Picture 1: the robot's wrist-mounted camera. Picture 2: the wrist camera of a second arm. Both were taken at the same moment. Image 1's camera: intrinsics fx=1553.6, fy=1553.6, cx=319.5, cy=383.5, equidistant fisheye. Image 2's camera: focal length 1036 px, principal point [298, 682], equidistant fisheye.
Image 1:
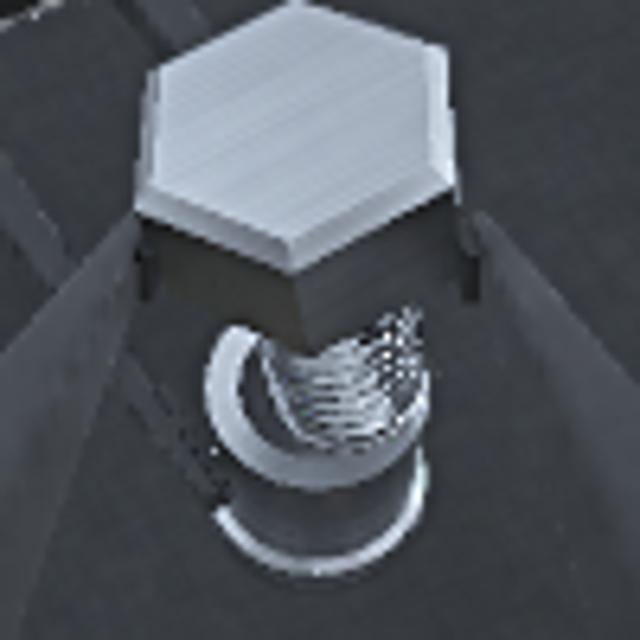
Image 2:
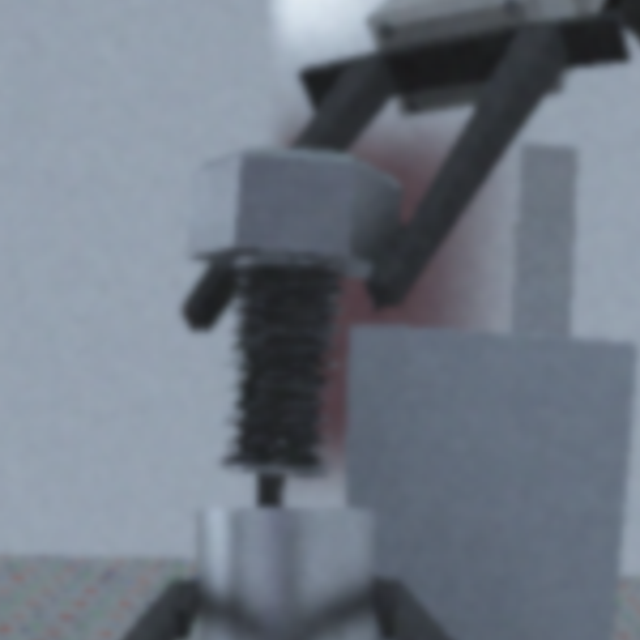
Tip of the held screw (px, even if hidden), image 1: [350, 387]
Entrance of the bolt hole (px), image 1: [317, 386]
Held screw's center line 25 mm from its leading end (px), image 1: [326, 275]
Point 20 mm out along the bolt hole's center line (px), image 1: [319, 311]
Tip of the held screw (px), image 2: [274, 472]
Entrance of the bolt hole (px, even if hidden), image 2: [284, 510]
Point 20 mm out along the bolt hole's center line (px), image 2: [284, 392]
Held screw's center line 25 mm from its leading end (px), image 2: [285, 328]
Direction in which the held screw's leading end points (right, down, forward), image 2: [-0.08, 0.96, 0.26]
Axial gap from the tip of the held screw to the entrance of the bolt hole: 6.9 mm
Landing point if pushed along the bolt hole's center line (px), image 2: [274, 511]
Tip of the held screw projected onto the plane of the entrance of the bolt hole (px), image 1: [348, 410]
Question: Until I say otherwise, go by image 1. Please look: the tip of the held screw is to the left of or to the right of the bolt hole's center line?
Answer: Right
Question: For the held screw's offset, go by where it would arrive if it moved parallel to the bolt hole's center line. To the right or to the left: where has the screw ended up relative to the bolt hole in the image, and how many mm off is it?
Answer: To the right, 4.3 mm
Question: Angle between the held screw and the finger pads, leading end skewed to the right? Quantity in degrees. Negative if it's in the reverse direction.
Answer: 8
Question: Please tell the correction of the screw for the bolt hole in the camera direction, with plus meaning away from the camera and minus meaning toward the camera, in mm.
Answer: +3.4 mm
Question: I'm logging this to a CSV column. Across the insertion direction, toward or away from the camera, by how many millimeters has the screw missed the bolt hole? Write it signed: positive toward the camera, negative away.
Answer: 3.4
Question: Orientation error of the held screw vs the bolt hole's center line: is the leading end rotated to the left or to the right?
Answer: Right
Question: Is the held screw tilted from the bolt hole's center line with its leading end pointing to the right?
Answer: Yes
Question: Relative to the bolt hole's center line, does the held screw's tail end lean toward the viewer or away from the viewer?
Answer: Away
